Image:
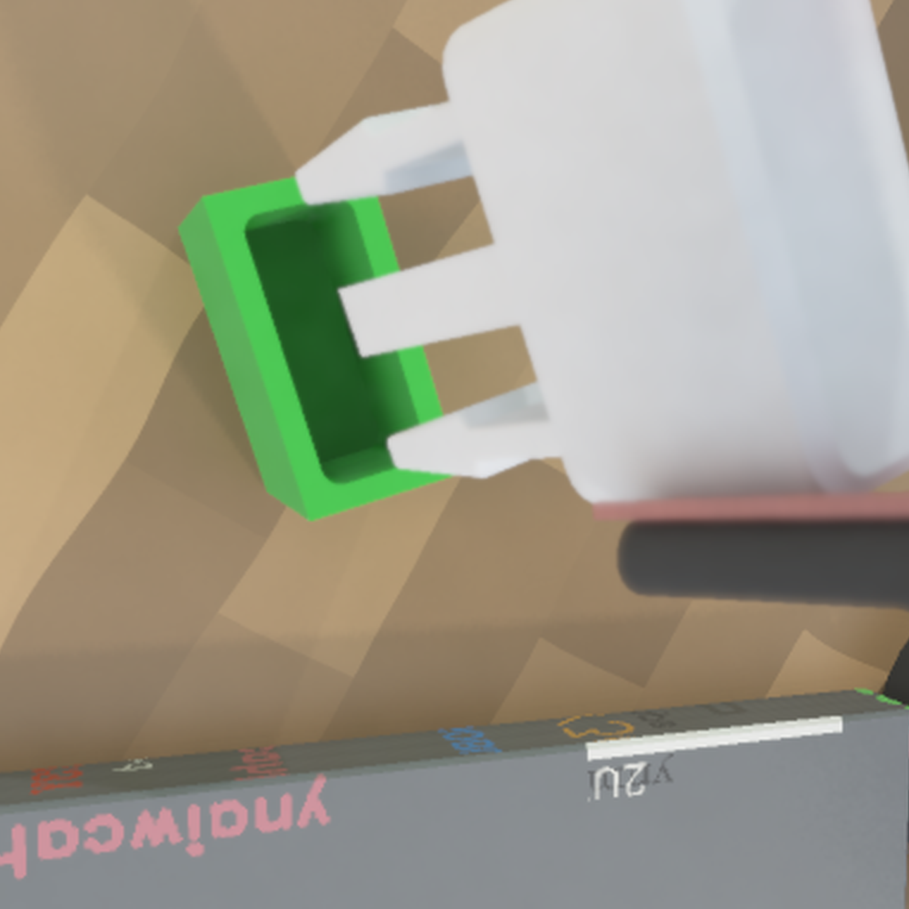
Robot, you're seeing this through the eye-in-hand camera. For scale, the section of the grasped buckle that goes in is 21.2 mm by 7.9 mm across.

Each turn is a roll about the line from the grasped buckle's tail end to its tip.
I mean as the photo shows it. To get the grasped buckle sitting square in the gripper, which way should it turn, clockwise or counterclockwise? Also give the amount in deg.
clockwise, 20.6 deg
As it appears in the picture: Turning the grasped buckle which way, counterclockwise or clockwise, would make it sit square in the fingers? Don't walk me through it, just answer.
clockwise
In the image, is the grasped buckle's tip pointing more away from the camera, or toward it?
away
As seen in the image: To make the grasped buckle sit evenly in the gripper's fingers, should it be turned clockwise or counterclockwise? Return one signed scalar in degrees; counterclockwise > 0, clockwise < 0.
-20.6
